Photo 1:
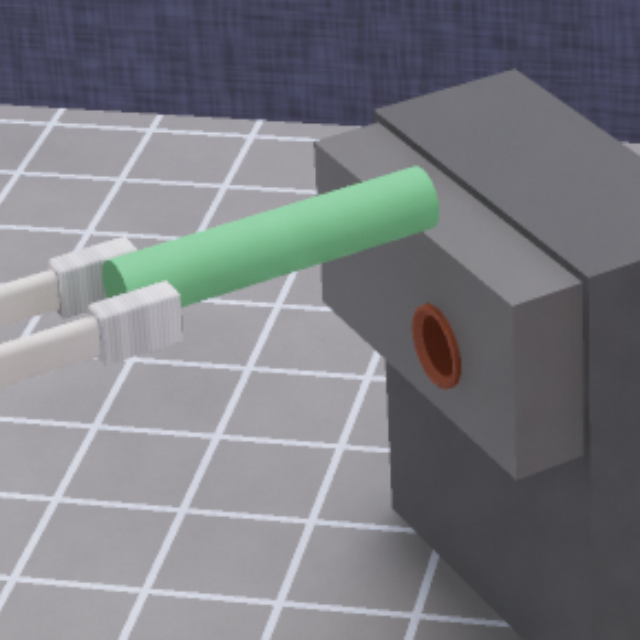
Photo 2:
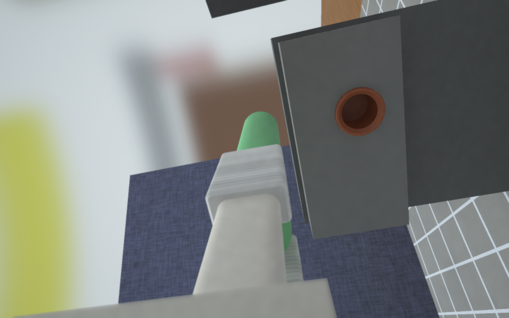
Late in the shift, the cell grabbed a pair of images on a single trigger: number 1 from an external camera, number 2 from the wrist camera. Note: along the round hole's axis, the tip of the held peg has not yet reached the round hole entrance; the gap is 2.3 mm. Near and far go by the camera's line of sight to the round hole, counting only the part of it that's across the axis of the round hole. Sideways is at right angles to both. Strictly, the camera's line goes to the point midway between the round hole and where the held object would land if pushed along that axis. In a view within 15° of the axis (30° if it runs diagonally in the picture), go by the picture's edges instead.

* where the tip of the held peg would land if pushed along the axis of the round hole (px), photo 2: [260, 127]
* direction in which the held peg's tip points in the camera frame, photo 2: [0.04, -0.36, 0.93]
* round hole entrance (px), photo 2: [360, 112]
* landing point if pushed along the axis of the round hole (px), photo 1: [431, 194]
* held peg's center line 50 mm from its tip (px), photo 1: [235, 255]

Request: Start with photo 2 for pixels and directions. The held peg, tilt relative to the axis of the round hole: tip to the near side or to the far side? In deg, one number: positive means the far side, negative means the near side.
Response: 0
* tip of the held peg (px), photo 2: [260, 128]
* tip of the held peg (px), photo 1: [423, 197]

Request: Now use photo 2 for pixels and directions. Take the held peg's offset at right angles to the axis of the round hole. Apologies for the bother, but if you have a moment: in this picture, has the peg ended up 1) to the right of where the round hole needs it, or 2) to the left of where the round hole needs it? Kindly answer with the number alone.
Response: 2

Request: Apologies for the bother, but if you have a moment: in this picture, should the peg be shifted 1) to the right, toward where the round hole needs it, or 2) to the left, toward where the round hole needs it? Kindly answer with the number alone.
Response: 1
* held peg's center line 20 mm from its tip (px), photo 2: [259, 142]
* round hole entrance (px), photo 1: [432, 347]
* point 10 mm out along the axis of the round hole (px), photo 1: [397, 359]
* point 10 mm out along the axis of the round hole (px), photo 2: [367, 117]
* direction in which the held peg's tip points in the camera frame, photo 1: [0.86, -0.24, 0.45]
